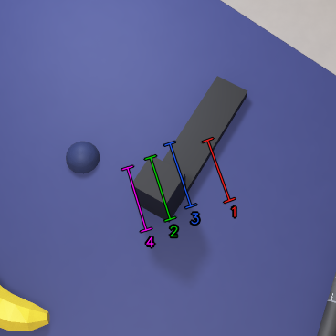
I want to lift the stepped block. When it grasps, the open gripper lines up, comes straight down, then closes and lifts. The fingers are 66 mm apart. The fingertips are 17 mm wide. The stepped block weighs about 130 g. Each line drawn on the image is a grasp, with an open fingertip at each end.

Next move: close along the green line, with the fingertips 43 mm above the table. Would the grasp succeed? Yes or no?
Yes
